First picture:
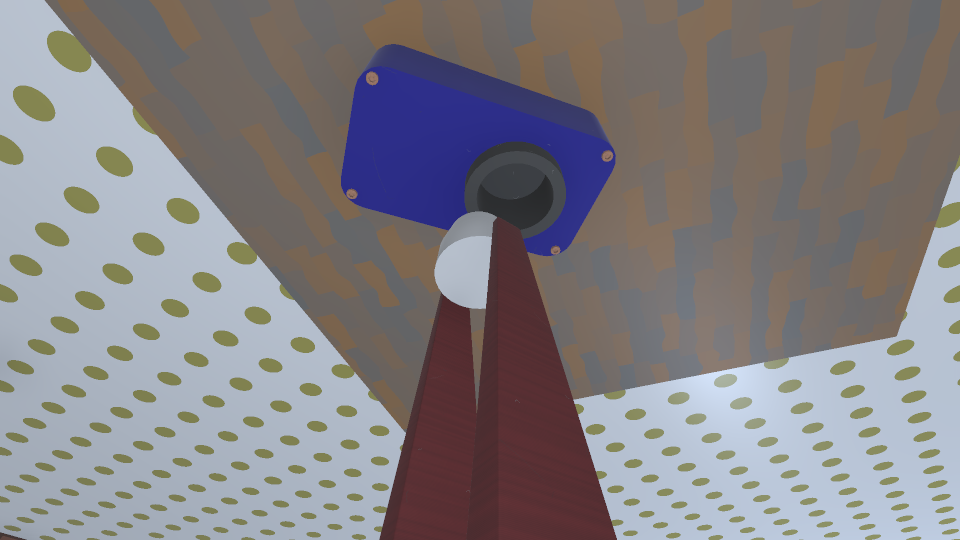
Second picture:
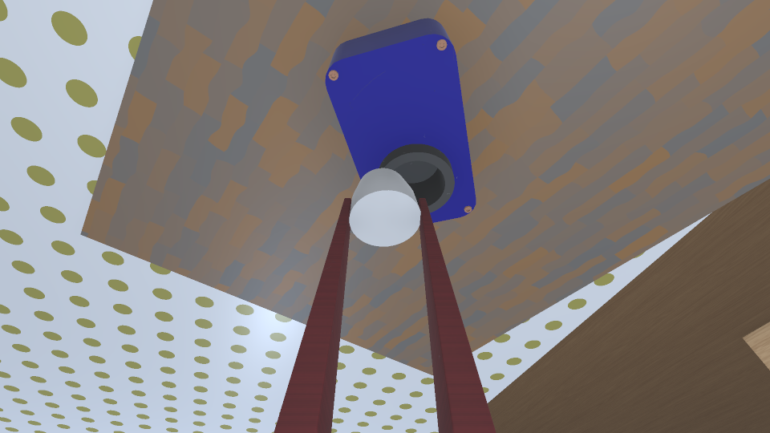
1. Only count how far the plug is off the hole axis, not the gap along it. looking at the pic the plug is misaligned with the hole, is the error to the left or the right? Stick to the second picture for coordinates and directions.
to the left

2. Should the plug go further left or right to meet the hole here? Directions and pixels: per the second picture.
right

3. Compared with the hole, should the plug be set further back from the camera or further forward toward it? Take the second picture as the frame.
Further back

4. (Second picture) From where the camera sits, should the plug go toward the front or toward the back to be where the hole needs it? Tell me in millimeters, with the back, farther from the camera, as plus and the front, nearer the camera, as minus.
+7.1 mm

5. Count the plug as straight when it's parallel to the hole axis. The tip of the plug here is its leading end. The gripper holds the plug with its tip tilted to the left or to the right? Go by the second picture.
The tip is tilted to the left.

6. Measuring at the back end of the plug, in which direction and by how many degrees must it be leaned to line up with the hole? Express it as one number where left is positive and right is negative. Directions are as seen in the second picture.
+4°
